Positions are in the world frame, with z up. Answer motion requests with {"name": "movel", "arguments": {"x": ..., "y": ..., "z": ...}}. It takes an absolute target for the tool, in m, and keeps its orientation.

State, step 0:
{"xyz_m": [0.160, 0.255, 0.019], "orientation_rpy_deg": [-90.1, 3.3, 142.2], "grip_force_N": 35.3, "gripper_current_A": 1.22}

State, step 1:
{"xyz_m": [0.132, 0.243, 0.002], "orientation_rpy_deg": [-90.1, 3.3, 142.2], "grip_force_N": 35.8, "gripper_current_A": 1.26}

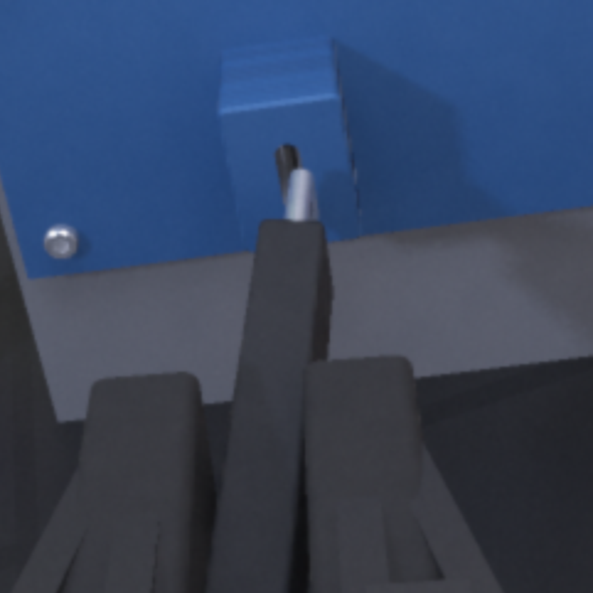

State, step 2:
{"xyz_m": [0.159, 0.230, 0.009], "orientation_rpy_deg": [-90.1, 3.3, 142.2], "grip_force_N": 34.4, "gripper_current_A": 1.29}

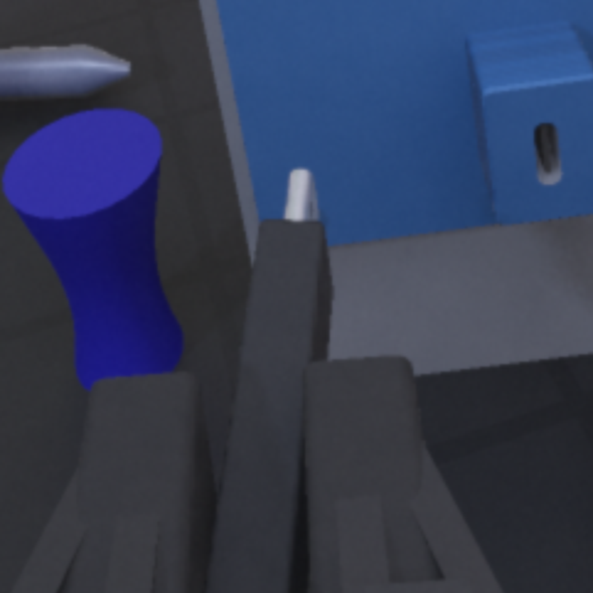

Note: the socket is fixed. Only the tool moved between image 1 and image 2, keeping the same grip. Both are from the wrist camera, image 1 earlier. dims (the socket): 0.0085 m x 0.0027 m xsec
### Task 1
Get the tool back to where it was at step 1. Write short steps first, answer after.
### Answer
Now at [0.159, 0.230, 0.009]
Move by [-0.027, 0.013, -0.007]
x: 0.159 - 0.027 = 0.132
y: 0.230 + 0.013 = 0.243
z: 0.009 - 0.007 = 0.002
Answer: {"name": "movel", "arguments": {"x": 0.132, "y": 0.243, "z": 0.002}}
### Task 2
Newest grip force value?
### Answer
34.4 N
